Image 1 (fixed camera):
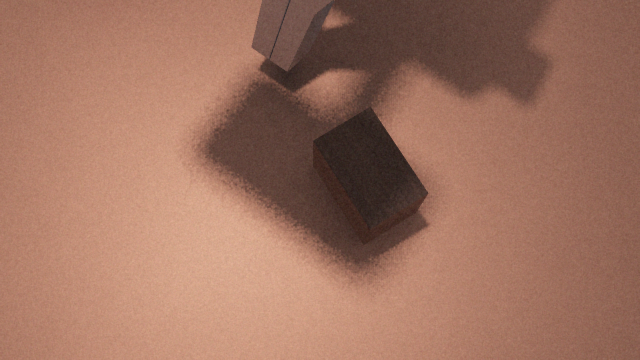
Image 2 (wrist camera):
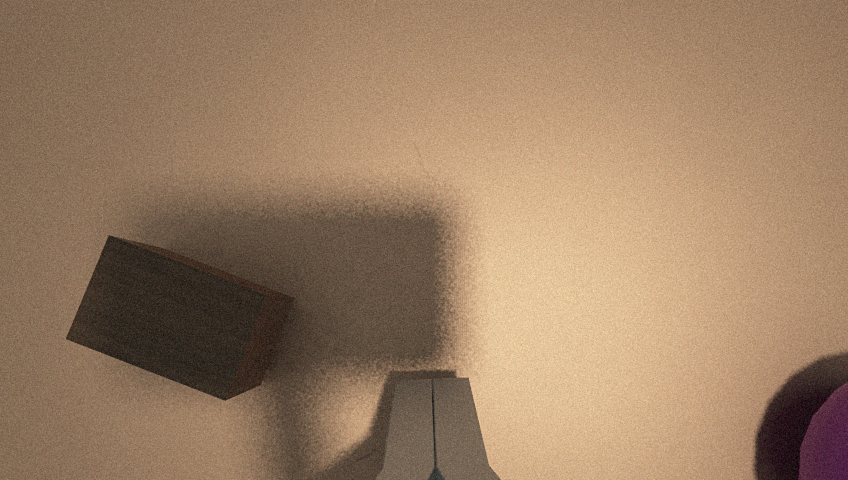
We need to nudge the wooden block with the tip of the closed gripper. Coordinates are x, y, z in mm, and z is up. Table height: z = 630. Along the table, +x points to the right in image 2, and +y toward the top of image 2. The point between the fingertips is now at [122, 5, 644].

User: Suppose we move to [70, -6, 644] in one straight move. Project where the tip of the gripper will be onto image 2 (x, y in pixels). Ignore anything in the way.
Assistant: [207, 455]

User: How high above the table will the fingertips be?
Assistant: 14 mm

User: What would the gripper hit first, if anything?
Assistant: Nothing
